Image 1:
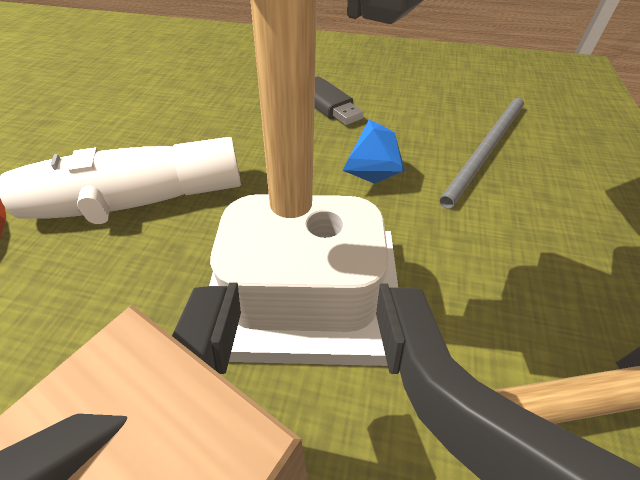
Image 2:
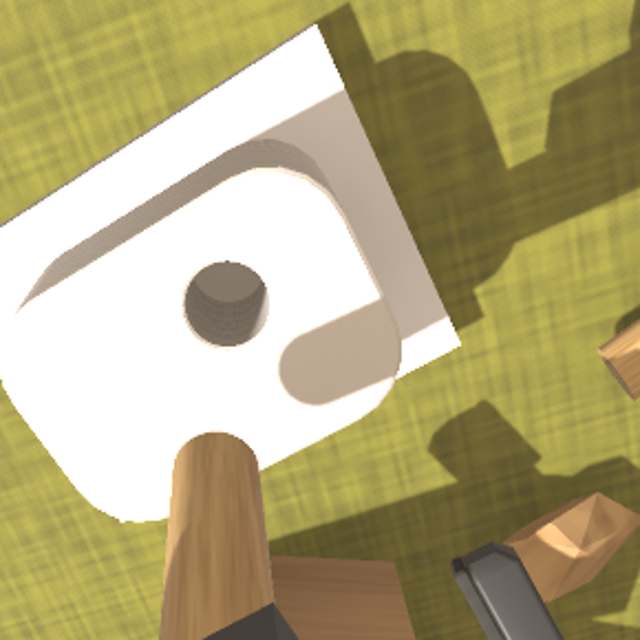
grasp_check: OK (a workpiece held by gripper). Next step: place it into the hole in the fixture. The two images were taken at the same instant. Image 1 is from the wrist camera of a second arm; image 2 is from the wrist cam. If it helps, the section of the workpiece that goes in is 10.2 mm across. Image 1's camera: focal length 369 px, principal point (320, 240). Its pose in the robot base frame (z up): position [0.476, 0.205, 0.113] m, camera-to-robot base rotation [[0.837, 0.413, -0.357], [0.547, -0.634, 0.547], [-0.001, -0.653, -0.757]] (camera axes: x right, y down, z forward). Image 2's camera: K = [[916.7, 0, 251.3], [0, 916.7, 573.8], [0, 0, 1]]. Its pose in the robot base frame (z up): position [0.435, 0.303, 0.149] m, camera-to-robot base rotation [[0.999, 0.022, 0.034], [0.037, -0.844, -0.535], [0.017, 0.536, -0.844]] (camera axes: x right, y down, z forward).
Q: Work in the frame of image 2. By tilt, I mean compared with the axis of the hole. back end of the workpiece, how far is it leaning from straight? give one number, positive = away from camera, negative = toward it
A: -1.6°
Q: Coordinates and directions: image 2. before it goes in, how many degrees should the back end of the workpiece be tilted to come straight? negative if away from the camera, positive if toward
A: -1.6°
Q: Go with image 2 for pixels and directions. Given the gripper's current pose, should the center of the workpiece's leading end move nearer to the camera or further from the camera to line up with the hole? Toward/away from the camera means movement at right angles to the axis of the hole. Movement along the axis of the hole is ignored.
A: Nearer
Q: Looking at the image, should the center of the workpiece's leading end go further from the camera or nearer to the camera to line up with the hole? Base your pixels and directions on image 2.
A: Nearer
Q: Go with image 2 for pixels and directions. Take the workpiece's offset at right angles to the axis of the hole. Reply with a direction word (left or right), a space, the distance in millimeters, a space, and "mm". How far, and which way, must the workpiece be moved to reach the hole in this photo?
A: right 0.8 mm
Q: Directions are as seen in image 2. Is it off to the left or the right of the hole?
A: left
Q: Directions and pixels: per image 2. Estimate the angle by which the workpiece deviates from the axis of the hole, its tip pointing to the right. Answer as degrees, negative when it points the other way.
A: -1.3
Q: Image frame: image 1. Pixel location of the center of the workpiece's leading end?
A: (291, 203)
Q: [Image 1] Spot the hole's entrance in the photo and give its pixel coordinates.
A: (325, 223)
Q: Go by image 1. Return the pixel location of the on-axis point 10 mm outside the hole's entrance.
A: (325, 198)
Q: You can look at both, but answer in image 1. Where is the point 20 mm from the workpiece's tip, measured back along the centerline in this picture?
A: (288, 129)
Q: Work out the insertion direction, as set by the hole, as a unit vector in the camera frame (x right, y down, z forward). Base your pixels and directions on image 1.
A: [0.00, 0.65, 0.76]
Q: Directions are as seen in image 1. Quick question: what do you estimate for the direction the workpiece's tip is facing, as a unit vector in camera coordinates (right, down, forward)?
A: [-0.03, 0.66, 0.75]
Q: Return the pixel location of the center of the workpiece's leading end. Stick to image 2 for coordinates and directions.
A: (216, 472)
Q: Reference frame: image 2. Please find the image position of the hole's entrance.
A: (227, 305)
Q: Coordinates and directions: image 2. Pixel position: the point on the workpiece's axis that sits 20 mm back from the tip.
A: (217, 556)
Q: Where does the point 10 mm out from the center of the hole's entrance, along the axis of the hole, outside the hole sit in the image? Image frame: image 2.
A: (227, 330)
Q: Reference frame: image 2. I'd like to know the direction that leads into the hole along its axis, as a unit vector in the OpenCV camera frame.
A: [-0.02, -0.54, 0.84]
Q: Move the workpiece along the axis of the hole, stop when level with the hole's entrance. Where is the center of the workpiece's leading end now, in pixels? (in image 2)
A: (218, 409)
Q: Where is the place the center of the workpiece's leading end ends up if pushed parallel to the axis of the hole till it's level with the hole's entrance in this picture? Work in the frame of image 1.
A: (295, 252)
